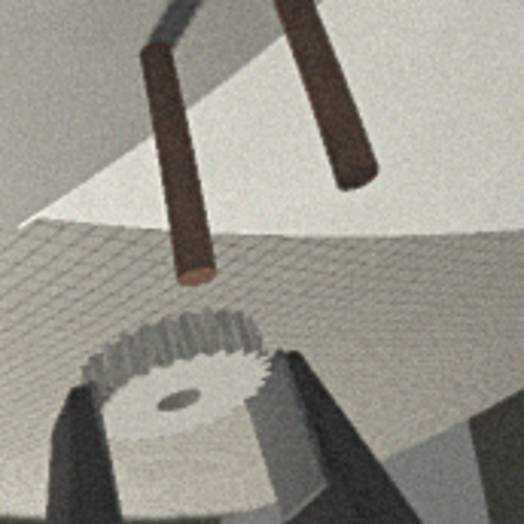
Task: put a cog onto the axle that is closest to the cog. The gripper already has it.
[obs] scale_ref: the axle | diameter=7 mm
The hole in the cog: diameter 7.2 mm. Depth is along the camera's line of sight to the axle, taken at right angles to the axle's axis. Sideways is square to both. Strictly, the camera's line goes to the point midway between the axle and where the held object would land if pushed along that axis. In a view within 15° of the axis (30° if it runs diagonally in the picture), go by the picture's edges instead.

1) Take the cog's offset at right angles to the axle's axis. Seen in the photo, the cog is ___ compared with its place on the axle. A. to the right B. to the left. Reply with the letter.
B
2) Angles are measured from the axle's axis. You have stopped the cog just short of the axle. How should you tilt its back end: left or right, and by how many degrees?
Left, 8.5°
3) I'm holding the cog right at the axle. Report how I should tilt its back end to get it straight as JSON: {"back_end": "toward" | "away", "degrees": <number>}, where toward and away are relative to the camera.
{"back_end": "away", "degrees": 7.7}
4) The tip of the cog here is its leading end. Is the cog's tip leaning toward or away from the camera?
It's leaning away from the camera.
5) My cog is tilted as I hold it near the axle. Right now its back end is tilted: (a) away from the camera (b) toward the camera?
b
